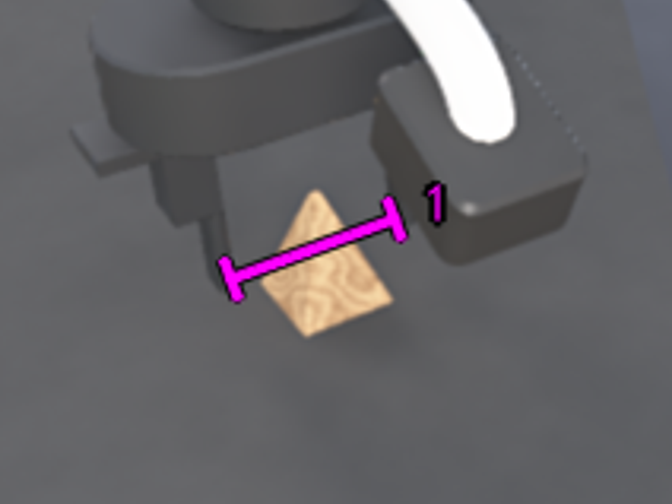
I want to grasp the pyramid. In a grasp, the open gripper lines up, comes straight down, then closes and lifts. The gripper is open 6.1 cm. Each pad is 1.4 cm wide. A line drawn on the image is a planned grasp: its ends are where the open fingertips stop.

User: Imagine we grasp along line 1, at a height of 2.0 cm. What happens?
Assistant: It's held firmly, and lifts cleanly.
